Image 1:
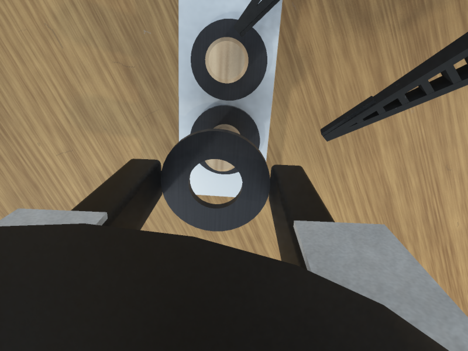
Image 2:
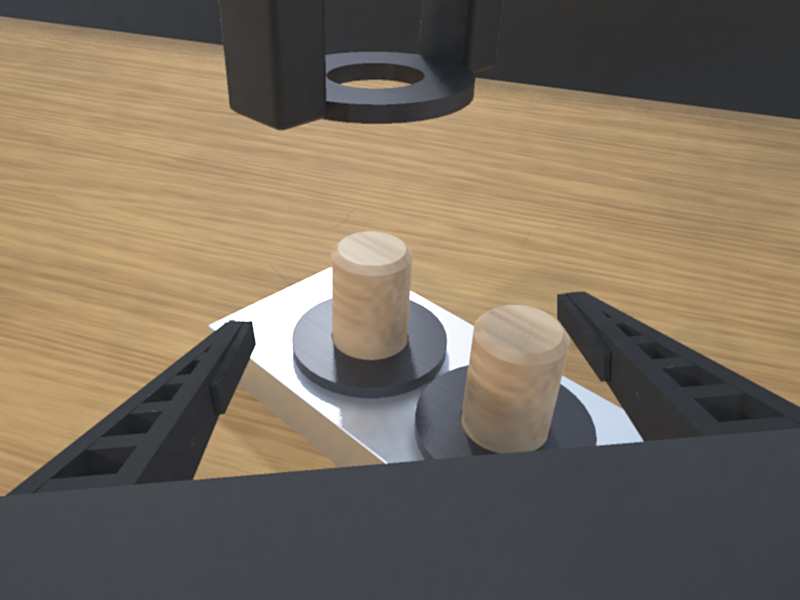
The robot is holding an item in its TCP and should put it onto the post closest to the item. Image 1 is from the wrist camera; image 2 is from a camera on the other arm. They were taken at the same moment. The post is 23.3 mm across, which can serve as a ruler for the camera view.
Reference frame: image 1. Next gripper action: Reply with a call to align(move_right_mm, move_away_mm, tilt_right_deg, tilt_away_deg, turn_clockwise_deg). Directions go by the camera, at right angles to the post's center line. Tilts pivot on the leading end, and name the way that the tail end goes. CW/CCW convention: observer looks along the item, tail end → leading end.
align(0.0, 0.0, -1, -2, 0)

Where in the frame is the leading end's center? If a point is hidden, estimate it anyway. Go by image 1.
(216, 180)

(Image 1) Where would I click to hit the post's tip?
(222, 153)

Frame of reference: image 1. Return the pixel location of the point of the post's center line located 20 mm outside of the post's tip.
(219, 164)

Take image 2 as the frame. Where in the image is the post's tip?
(372, 247)

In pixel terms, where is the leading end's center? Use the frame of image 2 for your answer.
(375, 92)

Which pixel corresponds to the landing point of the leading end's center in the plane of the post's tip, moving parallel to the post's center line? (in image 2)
(372, 247)

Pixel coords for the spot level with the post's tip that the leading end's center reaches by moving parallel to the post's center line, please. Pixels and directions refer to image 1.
(222, 154)

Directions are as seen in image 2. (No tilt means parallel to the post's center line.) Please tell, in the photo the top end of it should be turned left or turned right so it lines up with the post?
right

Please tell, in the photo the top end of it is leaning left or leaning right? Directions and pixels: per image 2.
left
